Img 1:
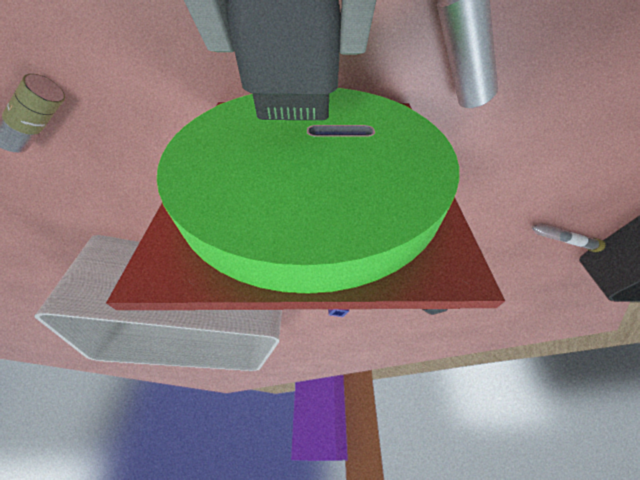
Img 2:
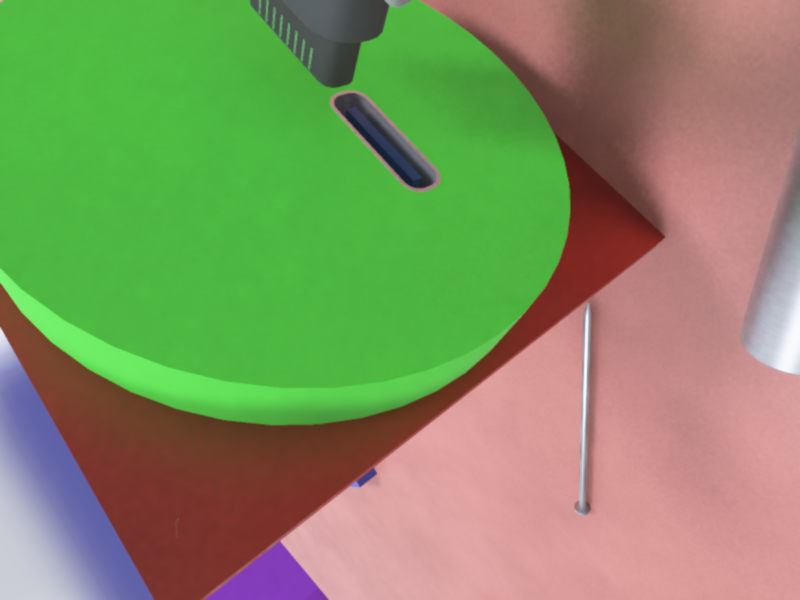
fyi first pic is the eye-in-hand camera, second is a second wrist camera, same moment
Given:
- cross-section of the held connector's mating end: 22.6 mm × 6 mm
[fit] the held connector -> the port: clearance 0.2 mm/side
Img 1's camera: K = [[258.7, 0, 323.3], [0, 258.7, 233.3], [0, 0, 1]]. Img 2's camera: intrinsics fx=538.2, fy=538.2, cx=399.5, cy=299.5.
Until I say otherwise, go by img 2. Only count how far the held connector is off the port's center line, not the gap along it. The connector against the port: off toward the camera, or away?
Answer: away
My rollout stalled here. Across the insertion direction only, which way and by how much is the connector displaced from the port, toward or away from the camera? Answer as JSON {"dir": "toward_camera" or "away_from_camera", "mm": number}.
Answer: {"dir": "away_from_camera", "mm": 6.5}
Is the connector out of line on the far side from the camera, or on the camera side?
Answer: On the far side from the camera, 6.5 mm.
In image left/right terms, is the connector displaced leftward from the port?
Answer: Yes
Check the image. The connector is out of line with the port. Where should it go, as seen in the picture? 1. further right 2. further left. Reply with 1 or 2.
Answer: 1
